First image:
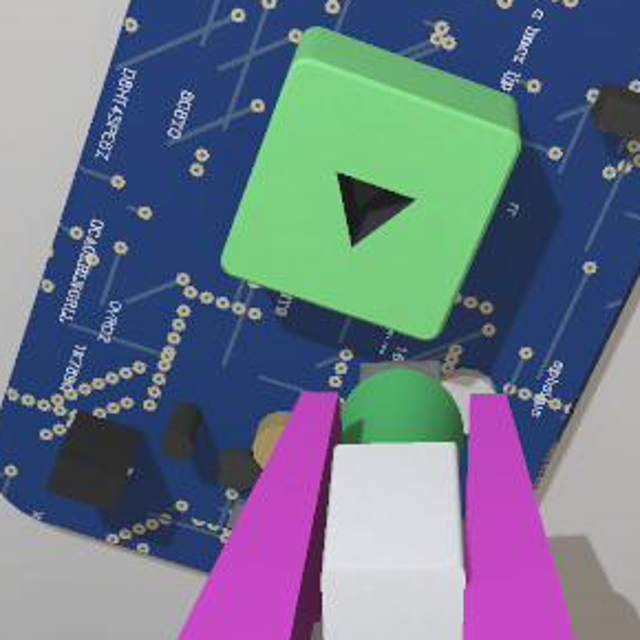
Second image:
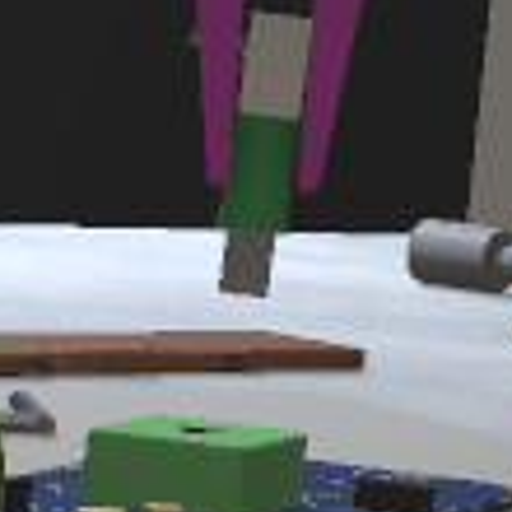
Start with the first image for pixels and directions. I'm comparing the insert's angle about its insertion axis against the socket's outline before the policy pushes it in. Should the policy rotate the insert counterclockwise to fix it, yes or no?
No.
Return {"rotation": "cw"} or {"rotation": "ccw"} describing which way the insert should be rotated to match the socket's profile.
{"rotation": "cw"}
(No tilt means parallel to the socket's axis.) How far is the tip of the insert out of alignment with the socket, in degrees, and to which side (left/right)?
2 degrees, left
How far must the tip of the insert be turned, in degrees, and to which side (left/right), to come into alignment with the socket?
2 degrees, right
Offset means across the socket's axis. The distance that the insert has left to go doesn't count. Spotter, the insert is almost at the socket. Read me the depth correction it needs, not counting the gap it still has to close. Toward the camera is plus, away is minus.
+6 mm
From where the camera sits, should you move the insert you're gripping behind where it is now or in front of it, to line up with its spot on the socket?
In front
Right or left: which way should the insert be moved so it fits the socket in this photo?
left
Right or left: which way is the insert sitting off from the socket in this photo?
right
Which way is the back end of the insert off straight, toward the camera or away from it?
Toward the camera, by 4°.
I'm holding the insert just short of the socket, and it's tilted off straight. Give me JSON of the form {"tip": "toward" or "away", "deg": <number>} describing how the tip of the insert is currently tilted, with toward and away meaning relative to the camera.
{"tip": "away", "deg": 4}
